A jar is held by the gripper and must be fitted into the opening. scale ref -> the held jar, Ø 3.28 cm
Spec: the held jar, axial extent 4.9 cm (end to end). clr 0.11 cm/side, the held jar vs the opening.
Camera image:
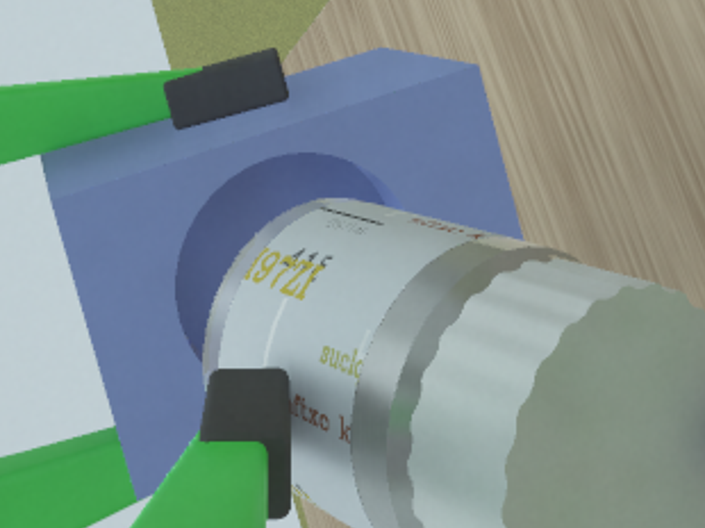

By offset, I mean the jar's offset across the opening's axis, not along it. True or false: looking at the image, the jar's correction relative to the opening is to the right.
True

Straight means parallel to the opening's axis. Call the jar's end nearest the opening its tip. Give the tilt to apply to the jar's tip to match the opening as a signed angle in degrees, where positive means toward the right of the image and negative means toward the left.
+21.0°

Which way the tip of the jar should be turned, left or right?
It should be turned to the right.

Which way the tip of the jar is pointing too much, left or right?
It points too much to the left.
